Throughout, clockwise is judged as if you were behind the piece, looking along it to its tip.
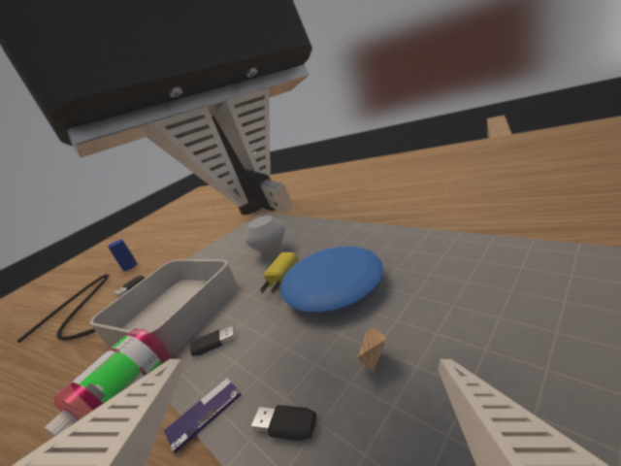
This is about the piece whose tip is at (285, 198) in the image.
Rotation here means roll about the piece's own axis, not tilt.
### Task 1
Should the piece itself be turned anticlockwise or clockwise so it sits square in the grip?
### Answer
Anticlockwise
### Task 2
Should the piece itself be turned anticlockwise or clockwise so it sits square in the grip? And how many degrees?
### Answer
Anticlockwise, 9.8°
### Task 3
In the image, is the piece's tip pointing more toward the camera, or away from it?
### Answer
Toward
